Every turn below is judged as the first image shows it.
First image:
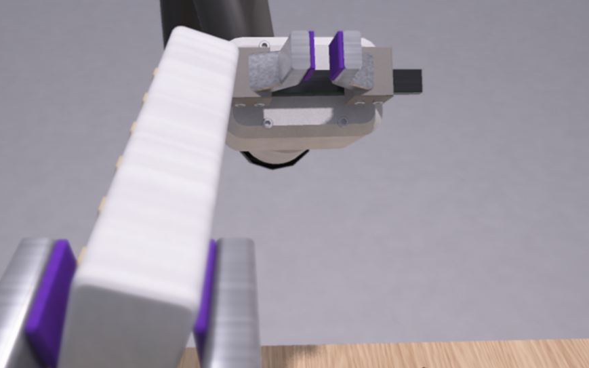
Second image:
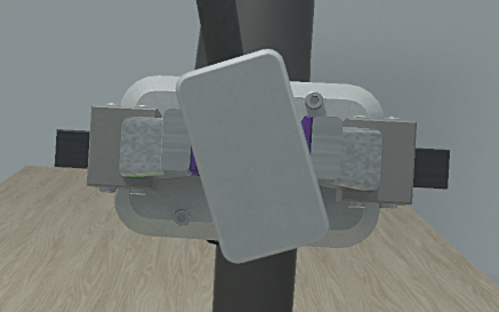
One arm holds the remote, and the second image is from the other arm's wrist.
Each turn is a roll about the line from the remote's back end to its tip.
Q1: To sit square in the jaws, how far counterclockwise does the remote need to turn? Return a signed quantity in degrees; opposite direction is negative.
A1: 19
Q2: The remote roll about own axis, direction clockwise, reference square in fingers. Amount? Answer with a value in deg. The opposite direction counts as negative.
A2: 19
